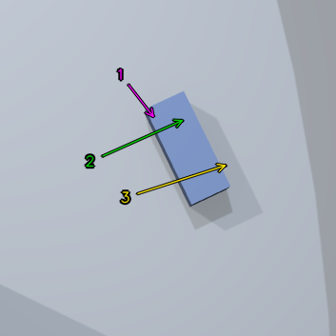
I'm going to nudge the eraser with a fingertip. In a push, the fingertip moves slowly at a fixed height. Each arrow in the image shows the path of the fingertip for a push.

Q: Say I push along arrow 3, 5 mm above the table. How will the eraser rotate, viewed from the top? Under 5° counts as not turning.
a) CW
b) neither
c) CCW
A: c

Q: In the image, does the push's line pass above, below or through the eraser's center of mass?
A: Below it

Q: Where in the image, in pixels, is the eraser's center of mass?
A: (186, 149)

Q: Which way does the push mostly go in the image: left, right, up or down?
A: right

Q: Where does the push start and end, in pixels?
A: From (137, 193) to (225, 165)
